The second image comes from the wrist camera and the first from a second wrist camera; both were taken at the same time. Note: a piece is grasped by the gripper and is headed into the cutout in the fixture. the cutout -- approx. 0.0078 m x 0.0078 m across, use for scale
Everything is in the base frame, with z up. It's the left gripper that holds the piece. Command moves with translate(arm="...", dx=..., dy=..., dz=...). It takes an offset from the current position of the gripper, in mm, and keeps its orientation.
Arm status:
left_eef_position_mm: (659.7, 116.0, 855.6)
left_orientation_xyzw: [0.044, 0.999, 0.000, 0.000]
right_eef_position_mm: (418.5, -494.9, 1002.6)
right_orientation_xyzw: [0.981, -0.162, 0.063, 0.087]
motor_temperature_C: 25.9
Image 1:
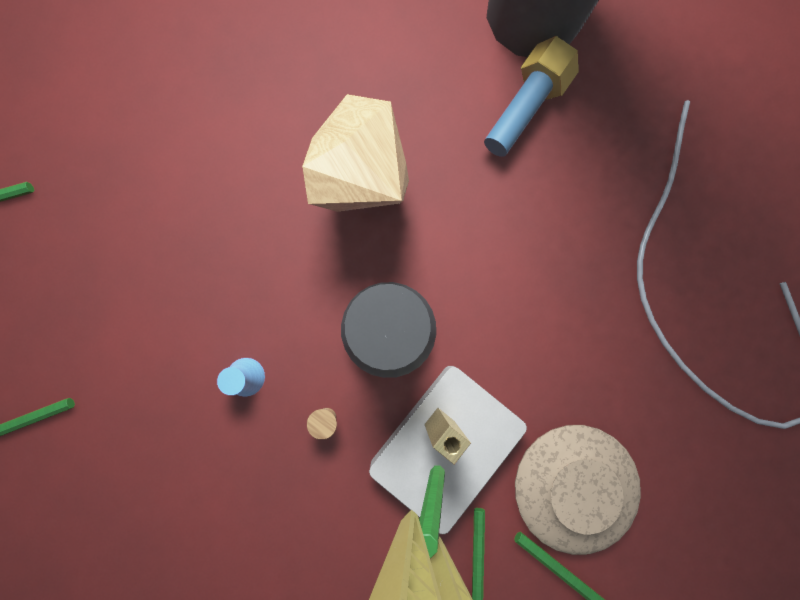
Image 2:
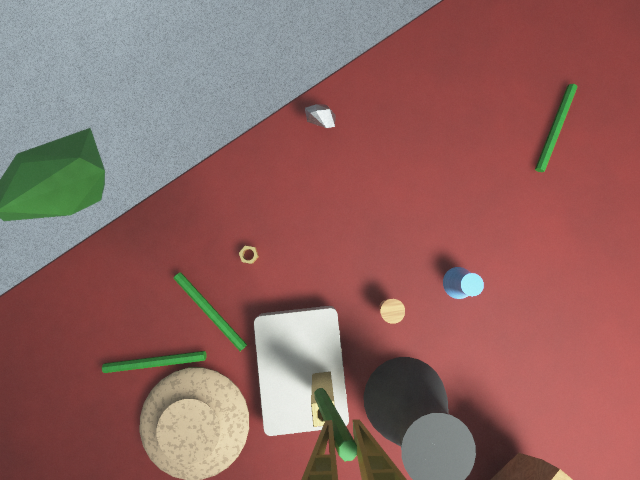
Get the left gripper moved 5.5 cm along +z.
translate(arm="left", dx=0.0, dy=0.0, dz=55.0)
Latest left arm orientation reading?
[0.044, 0.999, 0.000, 0.000]
